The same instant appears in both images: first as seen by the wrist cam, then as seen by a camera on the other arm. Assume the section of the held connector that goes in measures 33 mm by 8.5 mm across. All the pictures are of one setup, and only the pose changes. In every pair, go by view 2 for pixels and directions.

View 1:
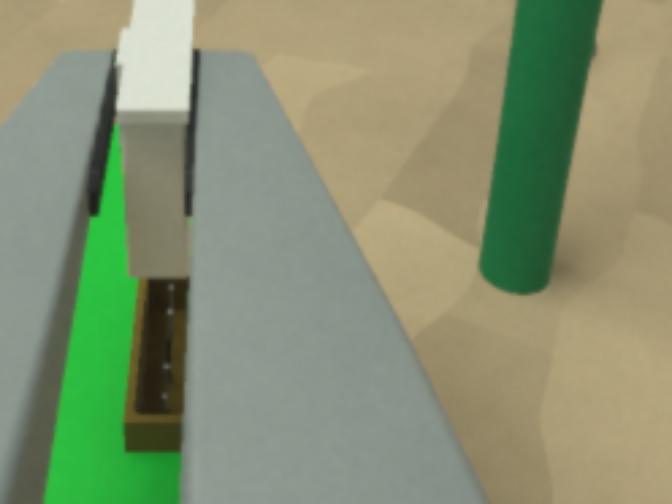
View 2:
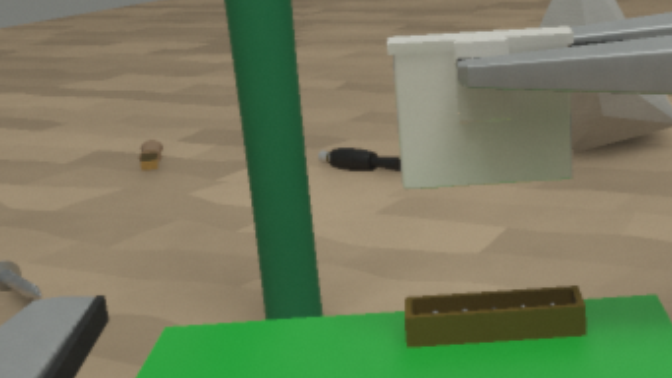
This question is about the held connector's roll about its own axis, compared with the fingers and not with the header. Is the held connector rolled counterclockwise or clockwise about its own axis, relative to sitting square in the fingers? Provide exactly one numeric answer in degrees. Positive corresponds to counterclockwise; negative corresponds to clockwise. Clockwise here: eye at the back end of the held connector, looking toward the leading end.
0
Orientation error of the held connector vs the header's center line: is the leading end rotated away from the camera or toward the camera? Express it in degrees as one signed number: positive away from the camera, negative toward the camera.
0
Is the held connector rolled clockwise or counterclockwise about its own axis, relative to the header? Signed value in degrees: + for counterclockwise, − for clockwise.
0
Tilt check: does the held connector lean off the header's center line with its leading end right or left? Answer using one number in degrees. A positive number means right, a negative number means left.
0
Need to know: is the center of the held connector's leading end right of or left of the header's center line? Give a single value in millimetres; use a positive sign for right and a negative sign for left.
0
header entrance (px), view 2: [493, 301]
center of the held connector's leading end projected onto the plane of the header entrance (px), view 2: [493, 301]
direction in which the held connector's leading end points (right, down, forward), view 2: [0.05, 0.95, 0.31]

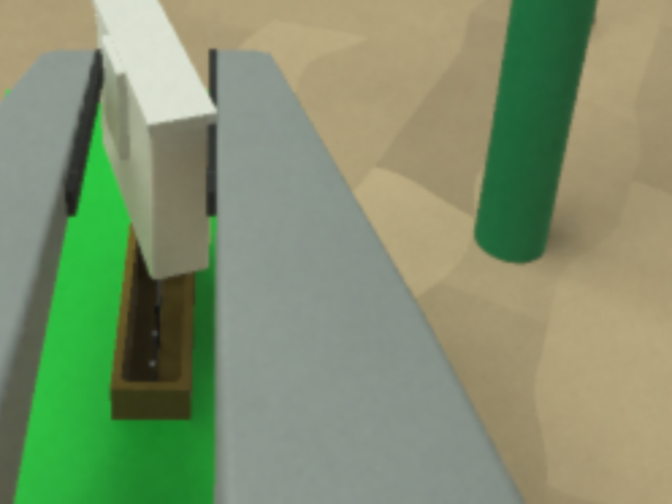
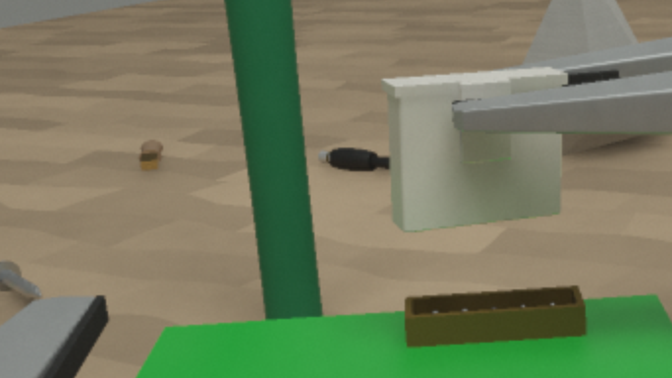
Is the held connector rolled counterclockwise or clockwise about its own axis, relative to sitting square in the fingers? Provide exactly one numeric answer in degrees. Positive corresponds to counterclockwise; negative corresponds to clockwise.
18
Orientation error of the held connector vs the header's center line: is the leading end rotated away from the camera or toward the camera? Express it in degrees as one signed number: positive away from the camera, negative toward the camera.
-1
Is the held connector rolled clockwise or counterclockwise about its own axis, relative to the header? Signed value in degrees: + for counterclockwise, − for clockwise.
18
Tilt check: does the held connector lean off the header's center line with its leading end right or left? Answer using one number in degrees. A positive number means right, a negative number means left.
-2
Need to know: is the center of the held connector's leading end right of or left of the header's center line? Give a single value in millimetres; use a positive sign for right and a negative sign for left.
-2
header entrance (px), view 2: [493, 301]
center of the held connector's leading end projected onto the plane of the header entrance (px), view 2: [482, 303]
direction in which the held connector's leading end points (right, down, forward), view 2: [0.01, 0.95, 0.30]

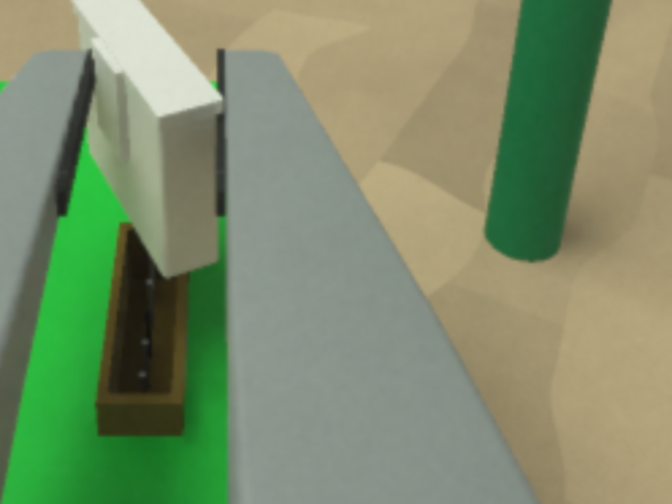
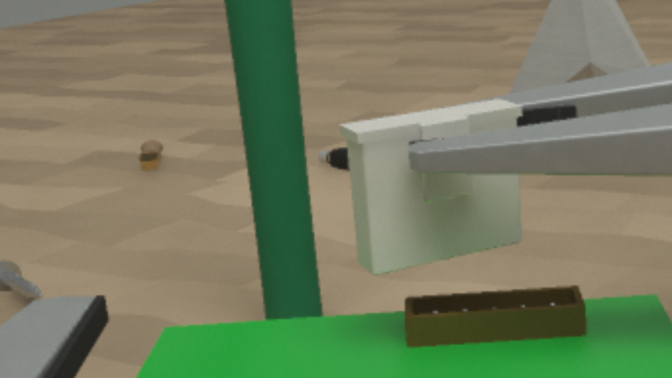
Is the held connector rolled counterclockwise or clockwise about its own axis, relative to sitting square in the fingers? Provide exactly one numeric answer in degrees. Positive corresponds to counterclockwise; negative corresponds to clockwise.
25
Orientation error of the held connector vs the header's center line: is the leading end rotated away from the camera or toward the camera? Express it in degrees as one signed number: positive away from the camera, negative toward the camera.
0
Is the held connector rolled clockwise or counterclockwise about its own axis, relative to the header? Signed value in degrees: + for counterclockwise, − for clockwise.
25
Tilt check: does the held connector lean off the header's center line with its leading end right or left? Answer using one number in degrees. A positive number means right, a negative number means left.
0
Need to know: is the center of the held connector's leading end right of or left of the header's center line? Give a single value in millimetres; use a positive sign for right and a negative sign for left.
-10
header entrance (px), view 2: [493, 301]
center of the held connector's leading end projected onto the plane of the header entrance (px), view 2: [445, 304]
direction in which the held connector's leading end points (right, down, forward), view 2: [0.05, 0.95, 0.32]

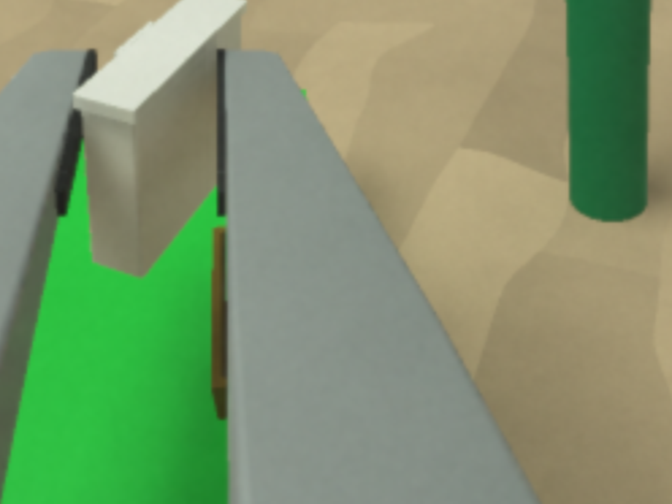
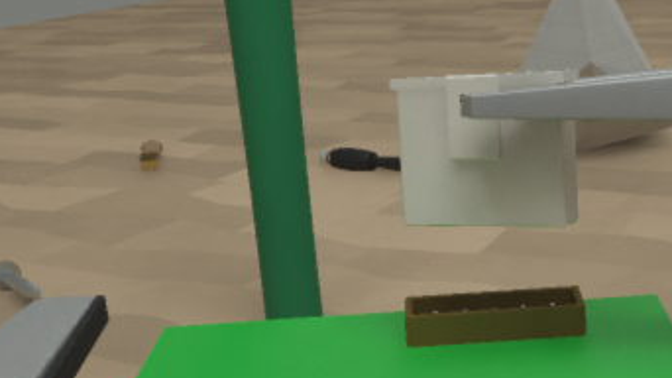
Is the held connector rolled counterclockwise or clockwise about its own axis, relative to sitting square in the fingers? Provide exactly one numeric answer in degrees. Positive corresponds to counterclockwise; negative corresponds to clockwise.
-26
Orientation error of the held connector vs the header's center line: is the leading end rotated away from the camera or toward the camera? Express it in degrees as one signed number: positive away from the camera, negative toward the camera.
-10
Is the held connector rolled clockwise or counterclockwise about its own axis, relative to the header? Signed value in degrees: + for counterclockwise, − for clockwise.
-26
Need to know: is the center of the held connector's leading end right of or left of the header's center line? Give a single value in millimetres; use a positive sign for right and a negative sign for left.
0
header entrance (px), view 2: [493, 301]
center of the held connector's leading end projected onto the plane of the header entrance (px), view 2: [494, 317]
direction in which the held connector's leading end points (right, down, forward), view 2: [0.05, 0.99, 0.15]
